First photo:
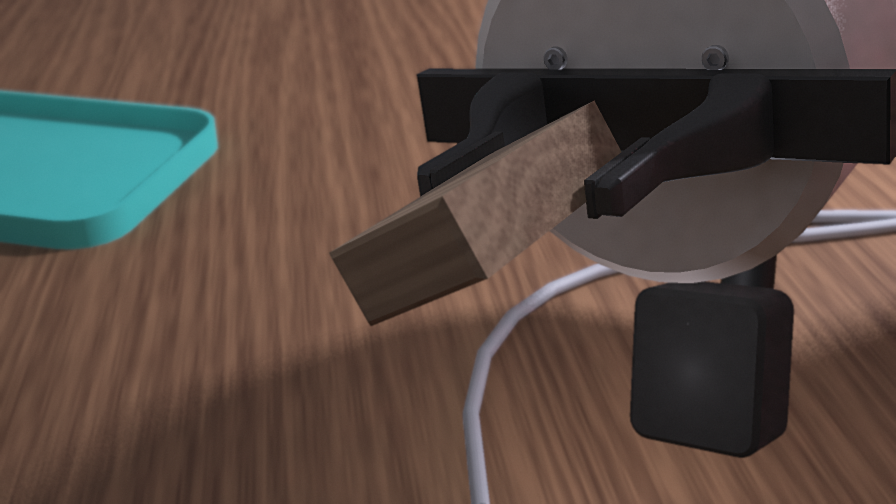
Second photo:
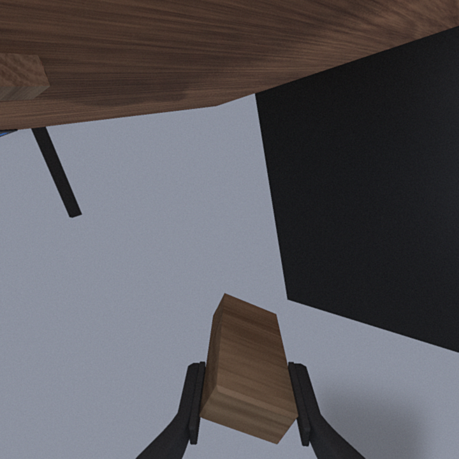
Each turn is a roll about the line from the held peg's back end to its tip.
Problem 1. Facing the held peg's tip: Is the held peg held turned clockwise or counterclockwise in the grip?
counterclockwise

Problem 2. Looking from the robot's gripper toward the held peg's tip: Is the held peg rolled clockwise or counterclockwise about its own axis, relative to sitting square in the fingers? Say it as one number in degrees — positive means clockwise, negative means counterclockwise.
25

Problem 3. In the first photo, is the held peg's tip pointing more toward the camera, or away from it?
toward

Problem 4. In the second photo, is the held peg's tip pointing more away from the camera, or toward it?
away
